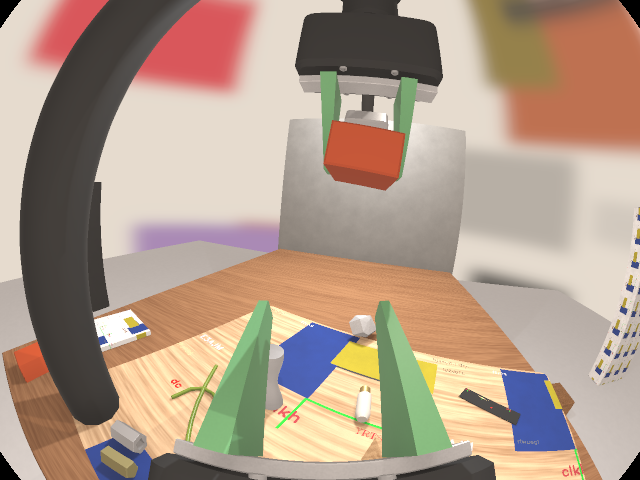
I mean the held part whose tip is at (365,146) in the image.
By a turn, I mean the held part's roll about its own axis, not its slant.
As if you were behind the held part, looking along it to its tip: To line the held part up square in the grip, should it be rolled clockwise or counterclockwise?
Clockwise
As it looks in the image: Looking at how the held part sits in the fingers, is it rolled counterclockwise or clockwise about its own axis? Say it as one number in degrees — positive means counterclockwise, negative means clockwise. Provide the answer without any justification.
-6
